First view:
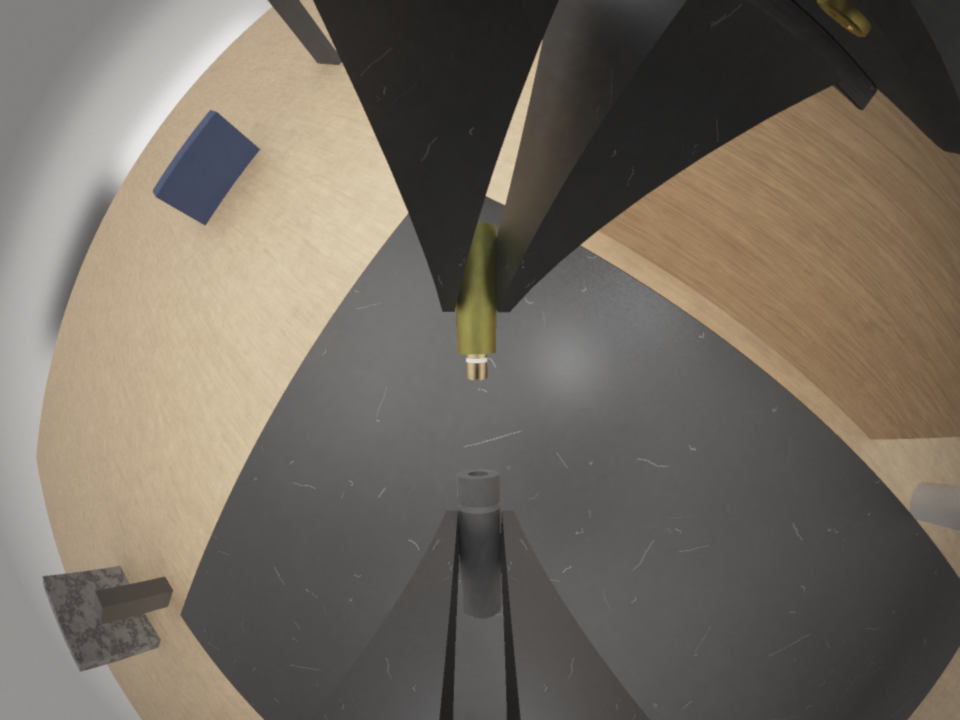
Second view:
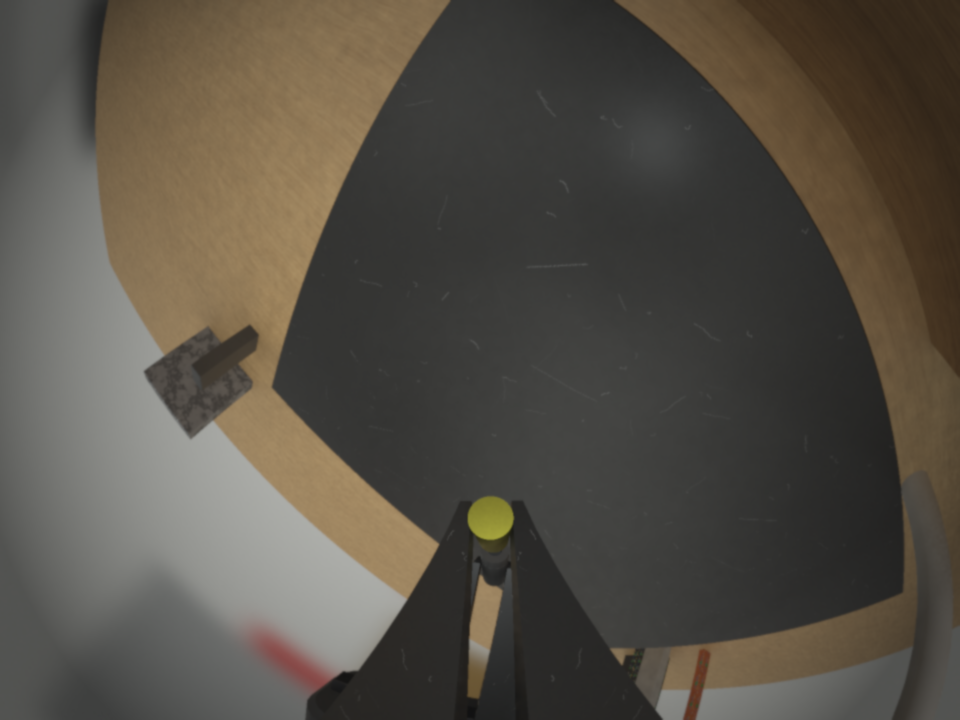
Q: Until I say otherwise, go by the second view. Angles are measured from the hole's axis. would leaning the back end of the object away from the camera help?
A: yes

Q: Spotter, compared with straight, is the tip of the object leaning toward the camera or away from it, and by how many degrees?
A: Away from the camera, 11°

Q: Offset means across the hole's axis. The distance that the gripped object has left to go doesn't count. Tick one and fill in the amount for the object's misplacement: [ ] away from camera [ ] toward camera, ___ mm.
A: Toward camera, 4.5 mm

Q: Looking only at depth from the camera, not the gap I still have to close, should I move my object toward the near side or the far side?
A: Toward the far side.

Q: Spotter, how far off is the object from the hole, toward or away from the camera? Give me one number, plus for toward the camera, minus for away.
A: +4.5 mm
